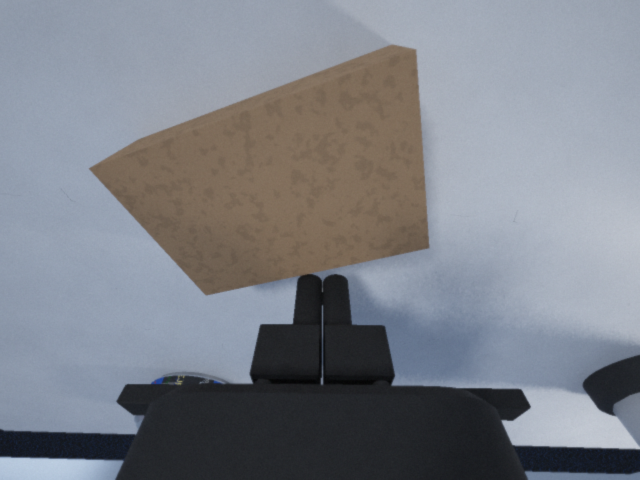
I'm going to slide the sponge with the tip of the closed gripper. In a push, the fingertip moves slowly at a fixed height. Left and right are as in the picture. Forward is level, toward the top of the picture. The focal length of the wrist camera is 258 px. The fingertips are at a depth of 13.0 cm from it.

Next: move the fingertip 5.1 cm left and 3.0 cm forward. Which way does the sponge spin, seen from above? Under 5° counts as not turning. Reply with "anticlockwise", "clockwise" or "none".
clockwise
